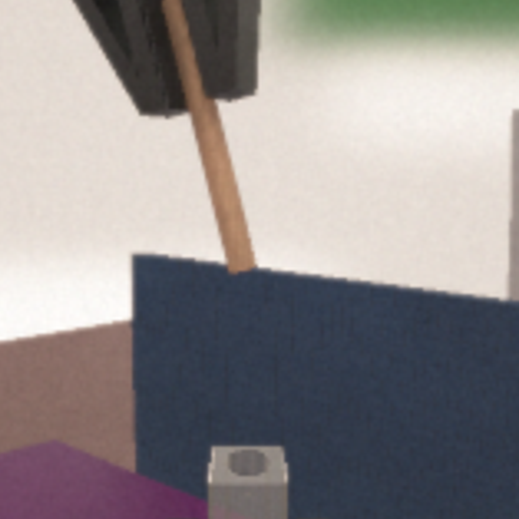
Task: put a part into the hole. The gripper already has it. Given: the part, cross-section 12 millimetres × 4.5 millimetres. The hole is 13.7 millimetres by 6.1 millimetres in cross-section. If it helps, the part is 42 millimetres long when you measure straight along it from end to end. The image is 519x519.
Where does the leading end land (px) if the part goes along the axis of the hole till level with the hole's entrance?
[243, 440]
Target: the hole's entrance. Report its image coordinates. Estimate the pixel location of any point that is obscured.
[247, 462]
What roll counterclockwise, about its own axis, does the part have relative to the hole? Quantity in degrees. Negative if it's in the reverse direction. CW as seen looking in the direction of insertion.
+3
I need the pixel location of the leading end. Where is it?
[242, 267]
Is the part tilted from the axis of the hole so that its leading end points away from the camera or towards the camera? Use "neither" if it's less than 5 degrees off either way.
neither
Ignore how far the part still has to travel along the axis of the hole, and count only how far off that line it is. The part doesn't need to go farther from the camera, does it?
No, it doesn't.
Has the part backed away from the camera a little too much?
Yes
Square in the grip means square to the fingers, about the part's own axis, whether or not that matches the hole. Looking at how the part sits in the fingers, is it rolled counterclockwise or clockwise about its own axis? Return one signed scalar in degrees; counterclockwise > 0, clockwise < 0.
+15
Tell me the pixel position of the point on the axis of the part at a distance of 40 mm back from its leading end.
[180, 15]
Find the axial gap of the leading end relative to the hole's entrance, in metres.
0.0270 m
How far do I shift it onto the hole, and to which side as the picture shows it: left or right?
0.7 mm to the right
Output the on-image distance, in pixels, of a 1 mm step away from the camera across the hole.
2.0
